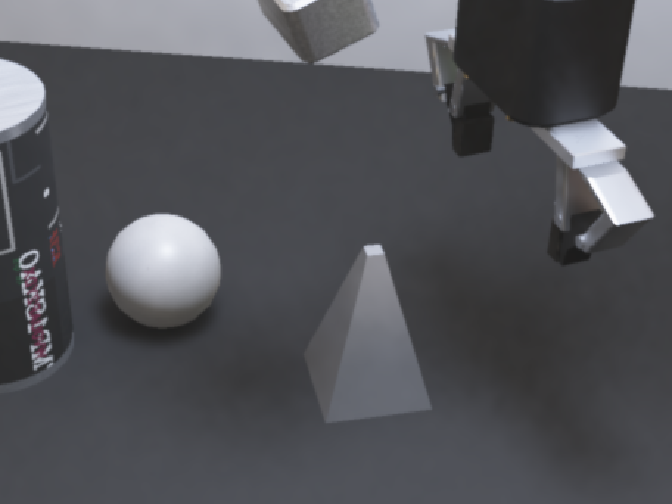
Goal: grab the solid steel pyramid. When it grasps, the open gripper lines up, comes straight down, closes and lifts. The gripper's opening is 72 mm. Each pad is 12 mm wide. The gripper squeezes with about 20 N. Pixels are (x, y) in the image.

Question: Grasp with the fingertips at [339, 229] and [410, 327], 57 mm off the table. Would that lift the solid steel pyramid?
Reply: Yes.
